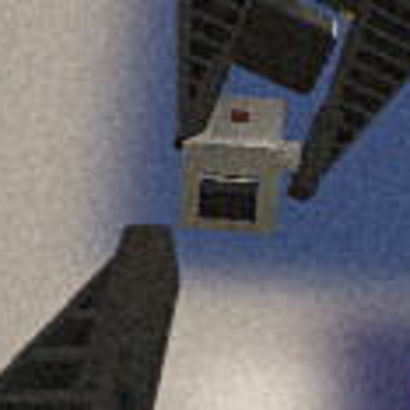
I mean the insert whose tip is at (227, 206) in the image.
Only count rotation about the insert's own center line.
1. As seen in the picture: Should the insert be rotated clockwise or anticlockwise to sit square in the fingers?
clockwise
